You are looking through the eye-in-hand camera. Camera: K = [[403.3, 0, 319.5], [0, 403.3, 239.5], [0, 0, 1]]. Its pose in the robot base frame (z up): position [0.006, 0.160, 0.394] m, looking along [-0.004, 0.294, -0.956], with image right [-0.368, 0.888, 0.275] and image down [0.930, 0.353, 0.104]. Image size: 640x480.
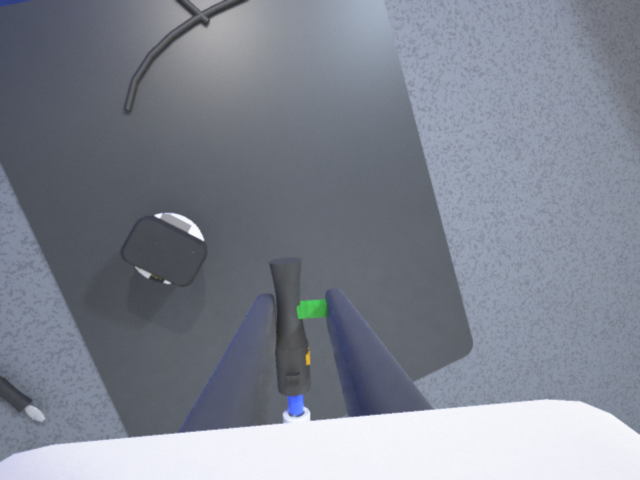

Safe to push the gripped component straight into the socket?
Yes. It's lined up and straight, so push it straight in.

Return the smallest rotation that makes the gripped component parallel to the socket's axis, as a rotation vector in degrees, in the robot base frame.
[0, 0, 0]

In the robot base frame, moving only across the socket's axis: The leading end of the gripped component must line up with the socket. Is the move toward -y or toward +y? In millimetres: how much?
0.0 mm

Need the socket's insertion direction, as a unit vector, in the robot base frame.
[0.90, 0.44, -0.02]

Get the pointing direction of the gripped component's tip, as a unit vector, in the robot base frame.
[0.90, 0.44, -0.02]
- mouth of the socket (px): (296, 412)
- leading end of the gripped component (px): (296, 410)
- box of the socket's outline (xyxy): [288, 408, 304, 417]
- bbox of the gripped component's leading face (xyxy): [288, 406, 303, 415]
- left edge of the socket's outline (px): (288, 413)
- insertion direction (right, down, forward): [0.06, 0.99, 0.15]
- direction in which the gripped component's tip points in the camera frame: [0.06, 0.99, 0.15]
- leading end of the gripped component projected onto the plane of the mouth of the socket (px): (296, 412)
